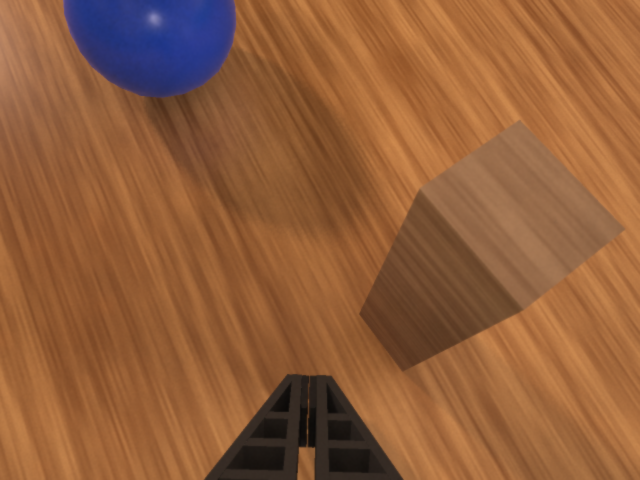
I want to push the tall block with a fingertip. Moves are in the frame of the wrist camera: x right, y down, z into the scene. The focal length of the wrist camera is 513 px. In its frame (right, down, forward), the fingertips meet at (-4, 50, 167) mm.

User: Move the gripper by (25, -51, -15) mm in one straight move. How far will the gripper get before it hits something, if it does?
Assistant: About 29 mm

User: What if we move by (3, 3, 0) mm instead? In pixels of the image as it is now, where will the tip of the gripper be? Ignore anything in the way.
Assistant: (317, 402)
